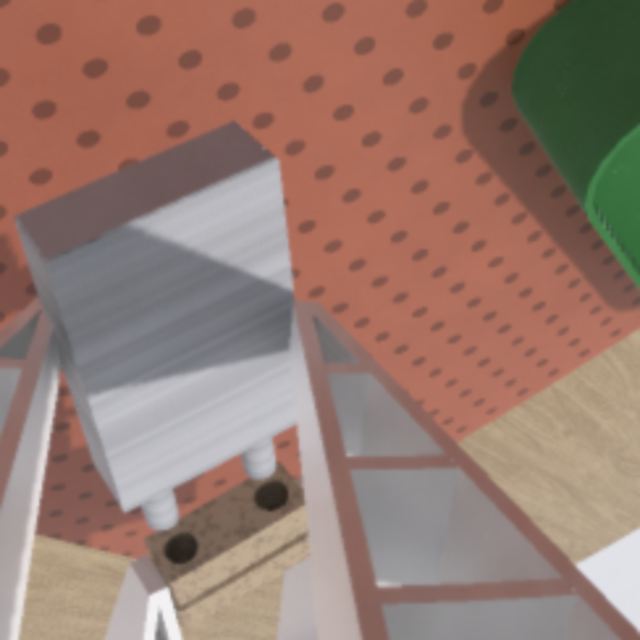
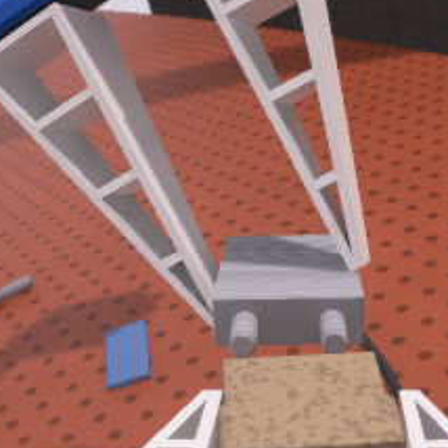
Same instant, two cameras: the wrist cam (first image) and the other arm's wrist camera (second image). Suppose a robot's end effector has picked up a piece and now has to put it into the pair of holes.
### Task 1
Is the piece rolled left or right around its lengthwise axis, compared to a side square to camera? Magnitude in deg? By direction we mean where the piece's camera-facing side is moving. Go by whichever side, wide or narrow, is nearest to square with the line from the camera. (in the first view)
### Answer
right, 19°

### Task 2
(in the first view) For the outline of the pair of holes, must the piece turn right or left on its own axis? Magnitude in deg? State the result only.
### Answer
0°

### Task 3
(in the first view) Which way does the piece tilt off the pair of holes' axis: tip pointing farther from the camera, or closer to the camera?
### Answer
closer

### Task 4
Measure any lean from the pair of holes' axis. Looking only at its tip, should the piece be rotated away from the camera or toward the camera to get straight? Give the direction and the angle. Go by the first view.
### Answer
Away from the camera, 14°

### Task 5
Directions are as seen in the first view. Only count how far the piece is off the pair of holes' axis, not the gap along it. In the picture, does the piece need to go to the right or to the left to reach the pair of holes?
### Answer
It needs to go to the right.

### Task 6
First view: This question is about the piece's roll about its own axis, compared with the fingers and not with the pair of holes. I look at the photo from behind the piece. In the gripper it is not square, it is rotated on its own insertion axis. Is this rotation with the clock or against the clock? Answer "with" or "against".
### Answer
against

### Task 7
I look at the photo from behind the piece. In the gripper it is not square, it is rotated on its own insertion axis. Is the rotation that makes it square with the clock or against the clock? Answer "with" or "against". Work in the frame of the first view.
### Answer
with

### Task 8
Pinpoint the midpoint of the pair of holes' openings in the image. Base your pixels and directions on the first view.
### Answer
[226, 521]

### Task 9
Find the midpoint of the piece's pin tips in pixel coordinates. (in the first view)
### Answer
[212, 493]

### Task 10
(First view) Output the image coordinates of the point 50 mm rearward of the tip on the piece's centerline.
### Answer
[173, 315]

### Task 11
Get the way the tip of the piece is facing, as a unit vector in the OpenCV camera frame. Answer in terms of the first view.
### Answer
[0.16, 0.77, 0.62]

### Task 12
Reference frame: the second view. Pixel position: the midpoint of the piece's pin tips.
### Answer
[288, 345]

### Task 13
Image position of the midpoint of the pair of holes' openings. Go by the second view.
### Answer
[299, 376]

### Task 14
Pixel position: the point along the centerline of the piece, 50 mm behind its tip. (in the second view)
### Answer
[288, 280]

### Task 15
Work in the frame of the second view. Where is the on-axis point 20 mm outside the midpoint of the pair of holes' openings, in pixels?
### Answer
[291, 325]

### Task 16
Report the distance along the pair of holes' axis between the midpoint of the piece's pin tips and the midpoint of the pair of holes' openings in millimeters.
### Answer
14.2 mm

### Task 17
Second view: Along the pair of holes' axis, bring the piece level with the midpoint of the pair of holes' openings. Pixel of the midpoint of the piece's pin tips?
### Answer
[293, 382]

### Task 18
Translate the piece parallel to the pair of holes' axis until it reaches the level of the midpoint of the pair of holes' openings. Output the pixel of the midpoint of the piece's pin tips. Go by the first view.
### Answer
[217, 518]
